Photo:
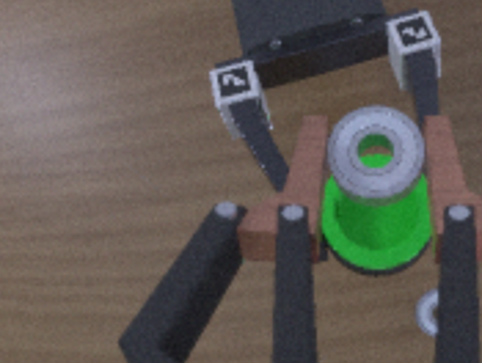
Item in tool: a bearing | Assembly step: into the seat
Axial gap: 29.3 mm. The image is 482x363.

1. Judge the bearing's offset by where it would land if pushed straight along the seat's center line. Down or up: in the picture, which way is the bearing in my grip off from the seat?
up
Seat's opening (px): (377, 209)
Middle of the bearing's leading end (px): (376, 162)
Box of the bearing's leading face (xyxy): [330, 119, 423, 206]
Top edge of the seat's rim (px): (377, 169)
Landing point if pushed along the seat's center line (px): (376, 184)
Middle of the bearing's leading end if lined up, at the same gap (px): (378, 191)
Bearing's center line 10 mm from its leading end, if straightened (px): (377, 153)
